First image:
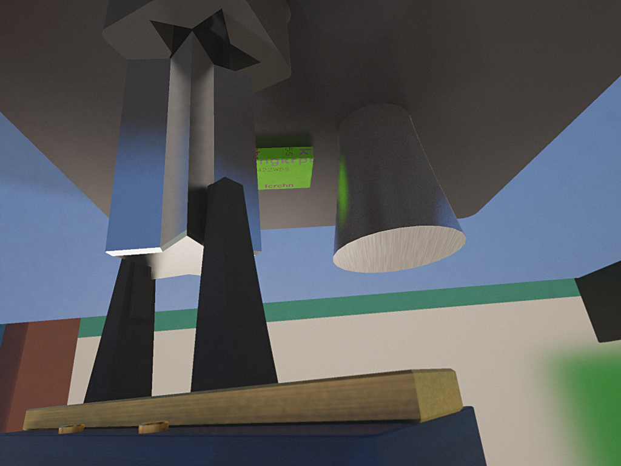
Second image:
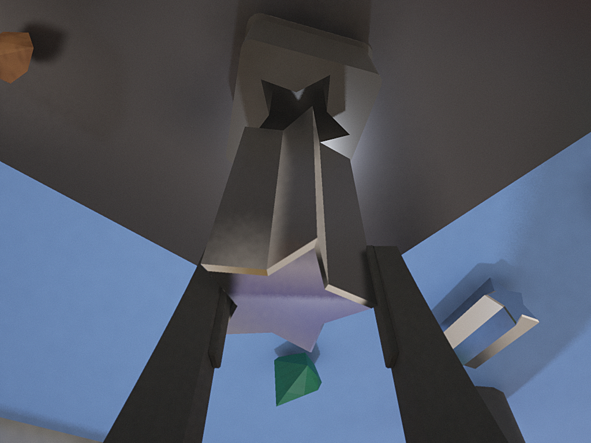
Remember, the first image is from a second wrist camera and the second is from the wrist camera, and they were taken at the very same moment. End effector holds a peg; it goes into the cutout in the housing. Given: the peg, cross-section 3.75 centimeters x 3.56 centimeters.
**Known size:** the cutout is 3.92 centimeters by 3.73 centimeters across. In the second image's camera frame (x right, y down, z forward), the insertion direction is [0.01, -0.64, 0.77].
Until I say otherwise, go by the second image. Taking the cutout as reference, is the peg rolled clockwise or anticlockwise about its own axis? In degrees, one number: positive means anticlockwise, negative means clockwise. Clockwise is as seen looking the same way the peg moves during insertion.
14
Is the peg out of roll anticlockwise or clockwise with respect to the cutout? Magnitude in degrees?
14° anticlockwise
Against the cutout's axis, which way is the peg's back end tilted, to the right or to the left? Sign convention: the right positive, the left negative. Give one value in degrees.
-1
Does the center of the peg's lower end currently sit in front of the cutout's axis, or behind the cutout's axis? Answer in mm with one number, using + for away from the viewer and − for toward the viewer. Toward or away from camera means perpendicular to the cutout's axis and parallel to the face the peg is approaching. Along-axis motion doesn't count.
5
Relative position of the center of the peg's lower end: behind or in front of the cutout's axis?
behind
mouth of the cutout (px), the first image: (204, 56)
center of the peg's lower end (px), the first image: (192, 80)
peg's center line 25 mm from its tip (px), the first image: (191, 142)
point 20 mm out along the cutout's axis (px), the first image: (202, 98)
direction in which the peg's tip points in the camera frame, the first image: [-0.11, -0.91, 0.39]
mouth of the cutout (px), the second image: (298, 122)
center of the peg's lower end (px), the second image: (293, 157)
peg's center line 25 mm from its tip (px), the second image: (291, 198)
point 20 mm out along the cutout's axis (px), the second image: (298, 147)
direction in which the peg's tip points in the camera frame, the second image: [0.02, -0.63, 0.78]
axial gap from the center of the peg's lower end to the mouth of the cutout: 17 mm
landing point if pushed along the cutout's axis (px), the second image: (294, 135)
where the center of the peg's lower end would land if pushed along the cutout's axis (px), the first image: (194, 44)
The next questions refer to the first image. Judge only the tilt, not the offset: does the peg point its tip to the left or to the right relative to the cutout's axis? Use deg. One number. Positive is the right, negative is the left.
-1
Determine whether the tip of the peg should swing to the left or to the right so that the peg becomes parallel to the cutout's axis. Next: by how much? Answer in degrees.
1° right
